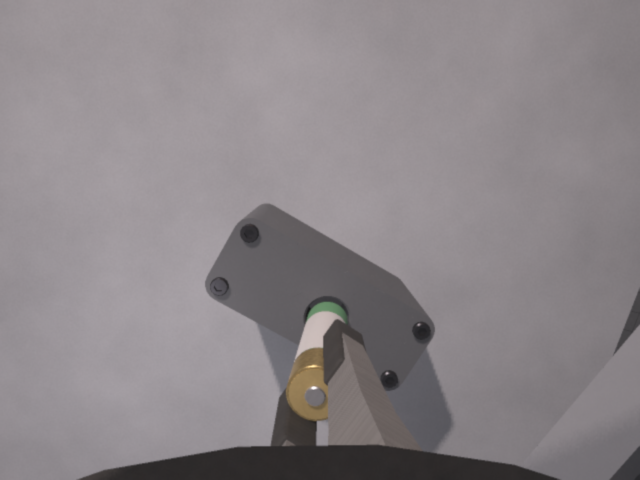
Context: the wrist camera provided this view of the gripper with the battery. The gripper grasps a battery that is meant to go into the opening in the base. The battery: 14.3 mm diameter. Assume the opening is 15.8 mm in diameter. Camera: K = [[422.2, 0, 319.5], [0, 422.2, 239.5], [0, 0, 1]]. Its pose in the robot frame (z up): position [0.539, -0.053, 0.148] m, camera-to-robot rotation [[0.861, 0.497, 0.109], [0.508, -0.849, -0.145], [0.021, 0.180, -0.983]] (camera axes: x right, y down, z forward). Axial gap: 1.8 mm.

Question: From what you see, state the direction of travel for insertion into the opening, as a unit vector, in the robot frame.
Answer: [0.00, 0.00, -1.00]

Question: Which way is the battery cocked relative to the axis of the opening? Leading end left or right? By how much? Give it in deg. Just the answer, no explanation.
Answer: right, 5°

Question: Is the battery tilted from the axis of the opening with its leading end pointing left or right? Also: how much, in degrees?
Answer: right, 5°

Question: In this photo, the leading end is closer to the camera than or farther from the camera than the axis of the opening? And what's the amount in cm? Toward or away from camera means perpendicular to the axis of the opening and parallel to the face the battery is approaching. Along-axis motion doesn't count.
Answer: 0.0 cm

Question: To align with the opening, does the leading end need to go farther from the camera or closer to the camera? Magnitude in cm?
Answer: 0.0 cm

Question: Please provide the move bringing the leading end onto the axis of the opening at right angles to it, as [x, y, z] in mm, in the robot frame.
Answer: [0.0, 0.1, 0.0]

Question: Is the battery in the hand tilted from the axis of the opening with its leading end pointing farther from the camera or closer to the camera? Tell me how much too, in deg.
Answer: farther, 2°

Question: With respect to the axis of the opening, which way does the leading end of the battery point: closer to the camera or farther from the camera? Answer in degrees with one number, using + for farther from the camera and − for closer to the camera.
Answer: 2

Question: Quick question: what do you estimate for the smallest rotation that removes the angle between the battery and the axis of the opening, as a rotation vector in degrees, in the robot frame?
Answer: [-2, 5, 0]

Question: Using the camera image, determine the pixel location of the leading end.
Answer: (327, 320)

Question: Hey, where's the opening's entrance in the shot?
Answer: (327, 318)

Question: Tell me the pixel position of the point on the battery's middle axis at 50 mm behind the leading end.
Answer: (315, 394)

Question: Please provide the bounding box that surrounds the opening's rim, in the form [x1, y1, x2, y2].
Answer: [305, 298, 349, 339]

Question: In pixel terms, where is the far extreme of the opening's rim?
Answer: (329, 339)

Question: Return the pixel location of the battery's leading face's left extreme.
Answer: (307, 322)

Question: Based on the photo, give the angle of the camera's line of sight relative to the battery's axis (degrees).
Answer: 20°

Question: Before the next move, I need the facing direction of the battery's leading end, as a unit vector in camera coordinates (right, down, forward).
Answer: [0.08, -0.16, 0.98]

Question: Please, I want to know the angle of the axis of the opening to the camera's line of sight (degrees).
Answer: 21°

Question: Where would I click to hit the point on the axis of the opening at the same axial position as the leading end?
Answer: (327, 320)

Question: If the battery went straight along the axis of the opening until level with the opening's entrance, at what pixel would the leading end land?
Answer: (327, 319)

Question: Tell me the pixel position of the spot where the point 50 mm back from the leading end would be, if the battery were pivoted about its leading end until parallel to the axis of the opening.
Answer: (335, 398)

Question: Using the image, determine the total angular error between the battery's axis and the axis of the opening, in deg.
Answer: 6°
